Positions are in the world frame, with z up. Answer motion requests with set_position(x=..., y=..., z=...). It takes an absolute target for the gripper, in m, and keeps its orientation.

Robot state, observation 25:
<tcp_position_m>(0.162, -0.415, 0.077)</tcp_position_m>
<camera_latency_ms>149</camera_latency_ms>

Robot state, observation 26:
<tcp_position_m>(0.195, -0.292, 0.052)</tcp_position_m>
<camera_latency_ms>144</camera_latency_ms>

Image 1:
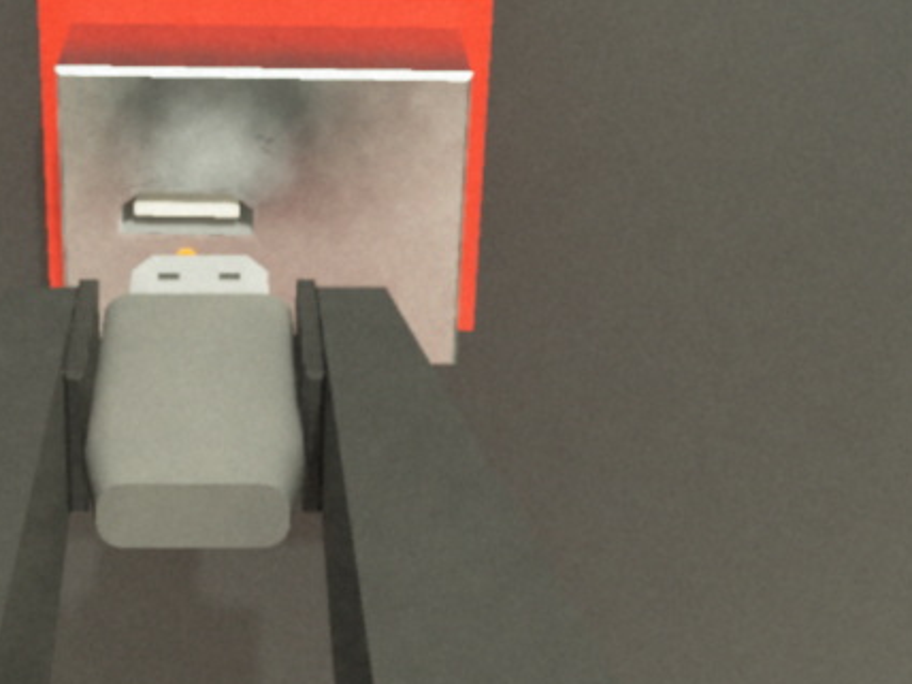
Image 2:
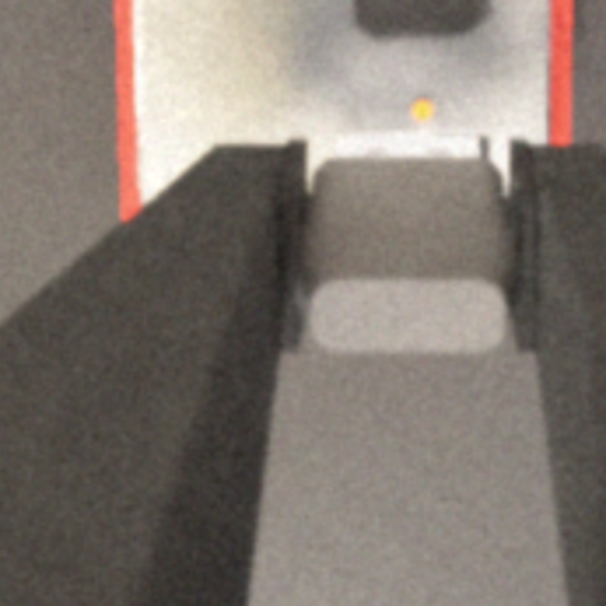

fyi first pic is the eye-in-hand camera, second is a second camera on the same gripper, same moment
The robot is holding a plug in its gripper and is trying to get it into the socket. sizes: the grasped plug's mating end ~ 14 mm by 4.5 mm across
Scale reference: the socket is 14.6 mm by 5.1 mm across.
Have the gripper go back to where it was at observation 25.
set_position(x=0.162, y=-0.415, z=0.077)
